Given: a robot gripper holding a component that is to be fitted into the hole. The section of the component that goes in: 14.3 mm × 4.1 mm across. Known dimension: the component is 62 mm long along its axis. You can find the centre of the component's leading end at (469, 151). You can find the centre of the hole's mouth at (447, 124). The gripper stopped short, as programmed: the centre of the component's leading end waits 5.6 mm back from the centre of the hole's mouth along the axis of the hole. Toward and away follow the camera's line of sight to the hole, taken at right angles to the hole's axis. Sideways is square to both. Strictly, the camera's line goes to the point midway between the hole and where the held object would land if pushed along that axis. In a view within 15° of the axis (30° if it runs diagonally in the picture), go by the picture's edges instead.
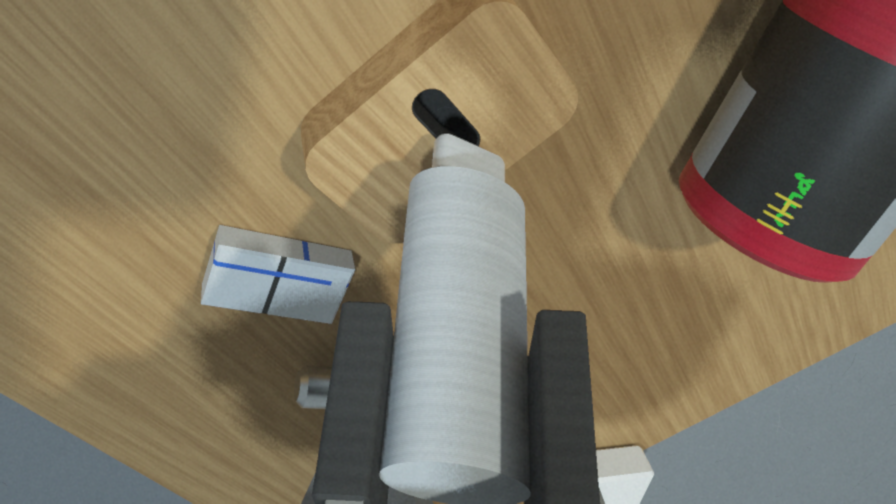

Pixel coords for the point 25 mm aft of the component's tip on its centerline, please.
(465, 262)
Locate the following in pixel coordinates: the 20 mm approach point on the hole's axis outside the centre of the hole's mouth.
(473, 182)
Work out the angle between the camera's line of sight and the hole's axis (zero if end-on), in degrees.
31.3
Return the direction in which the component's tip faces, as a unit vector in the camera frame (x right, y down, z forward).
[0.05, -0.80, 0.59]
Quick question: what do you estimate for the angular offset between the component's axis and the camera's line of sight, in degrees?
45.7
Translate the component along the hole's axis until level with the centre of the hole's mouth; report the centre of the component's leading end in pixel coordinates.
(462, 136)
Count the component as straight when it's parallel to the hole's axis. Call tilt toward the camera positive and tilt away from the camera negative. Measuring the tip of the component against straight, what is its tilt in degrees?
+8.2°
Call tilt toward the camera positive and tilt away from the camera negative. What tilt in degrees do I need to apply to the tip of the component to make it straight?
-8.2°
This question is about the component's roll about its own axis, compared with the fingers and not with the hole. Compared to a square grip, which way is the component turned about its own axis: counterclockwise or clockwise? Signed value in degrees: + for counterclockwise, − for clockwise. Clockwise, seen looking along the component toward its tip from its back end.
-29.1
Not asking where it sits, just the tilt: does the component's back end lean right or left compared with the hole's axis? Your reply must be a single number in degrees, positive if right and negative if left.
-19.7
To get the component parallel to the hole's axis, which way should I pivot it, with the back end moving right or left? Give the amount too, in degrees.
19.7° right
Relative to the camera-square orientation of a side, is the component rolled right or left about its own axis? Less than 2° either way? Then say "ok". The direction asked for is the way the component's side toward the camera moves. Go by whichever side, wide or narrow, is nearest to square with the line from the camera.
Right
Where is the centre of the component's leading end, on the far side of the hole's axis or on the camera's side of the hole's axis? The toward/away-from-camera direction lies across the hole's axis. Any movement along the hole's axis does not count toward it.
Far side
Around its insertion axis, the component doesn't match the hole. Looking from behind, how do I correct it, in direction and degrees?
Clockwise by 24.8°
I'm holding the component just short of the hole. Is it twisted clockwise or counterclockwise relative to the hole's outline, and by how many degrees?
Counterclockwise, 24.8 degrees.
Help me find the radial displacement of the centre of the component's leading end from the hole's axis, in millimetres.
4.3
